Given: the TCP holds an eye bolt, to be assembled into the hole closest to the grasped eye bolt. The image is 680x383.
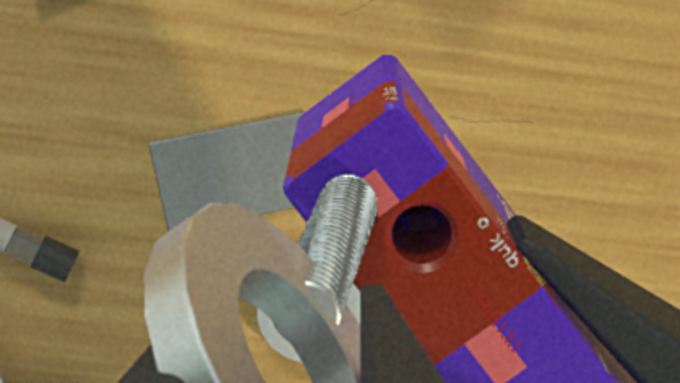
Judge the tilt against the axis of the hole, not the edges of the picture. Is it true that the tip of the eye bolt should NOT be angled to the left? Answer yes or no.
no
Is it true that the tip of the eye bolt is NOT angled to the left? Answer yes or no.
yes
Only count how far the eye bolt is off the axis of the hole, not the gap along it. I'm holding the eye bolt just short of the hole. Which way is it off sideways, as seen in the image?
Left.
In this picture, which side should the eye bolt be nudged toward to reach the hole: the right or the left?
It should be nudged toward the right.
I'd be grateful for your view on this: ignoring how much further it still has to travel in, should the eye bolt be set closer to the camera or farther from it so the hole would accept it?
farther
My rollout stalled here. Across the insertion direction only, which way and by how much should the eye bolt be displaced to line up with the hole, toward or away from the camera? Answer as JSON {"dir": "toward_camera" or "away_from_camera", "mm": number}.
{"dir": "away_from_camera", "mm": 6}
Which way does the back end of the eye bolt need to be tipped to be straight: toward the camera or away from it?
The back end needs to be tipped toward the camera.
